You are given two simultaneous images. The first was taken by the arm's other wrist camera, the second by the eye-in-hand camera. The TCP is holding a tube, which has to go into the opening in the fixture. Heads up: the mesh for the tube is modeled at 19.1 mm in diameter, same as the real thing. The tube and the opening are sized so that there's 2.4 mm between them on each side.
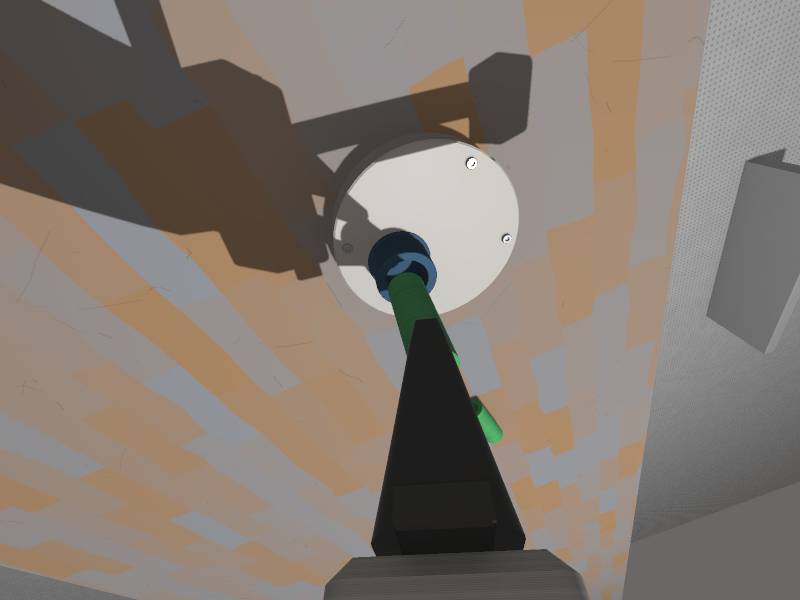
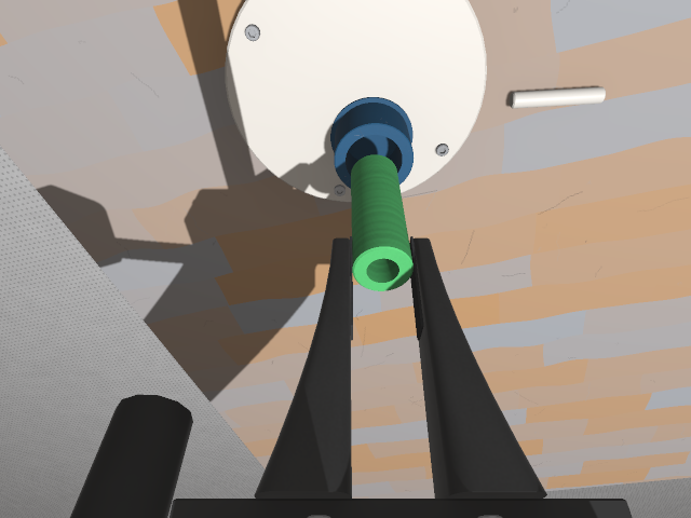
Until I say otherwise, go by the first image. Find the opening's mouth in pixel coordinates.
[407, 280]
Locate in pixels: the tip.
[406, 288]
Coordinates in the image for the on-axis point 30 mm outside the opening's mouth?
[420, 313]
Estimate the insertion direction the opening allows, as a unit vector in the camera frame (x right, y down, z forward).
[-0.19, -0.56, 0.81]
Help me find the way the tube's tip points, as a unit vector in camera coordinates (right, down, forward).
[-0.19, -0.56, 0.81]
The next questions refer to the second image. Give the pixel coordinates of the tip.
[374, 175]
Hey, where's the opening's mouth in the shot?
[373, 161]
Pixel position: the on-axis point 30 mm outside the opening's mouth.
[377, 201]
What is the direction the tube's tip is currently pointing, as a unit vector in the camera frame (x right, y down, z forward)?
[0.00, -0.66, 0.75]
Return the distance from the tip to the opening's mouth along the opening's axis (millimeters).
8
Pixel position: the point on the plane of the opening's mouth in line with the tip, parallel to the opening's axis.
[373, 166]
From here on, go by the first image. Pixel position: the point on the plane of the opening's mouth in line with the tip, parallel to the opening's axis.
[403, 280]
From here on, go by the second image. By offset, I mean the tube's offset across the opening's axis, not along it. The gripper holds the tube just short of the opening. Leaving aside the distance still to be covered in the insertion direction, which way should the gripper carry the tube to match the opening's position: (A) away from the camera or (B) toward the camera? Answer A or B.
B
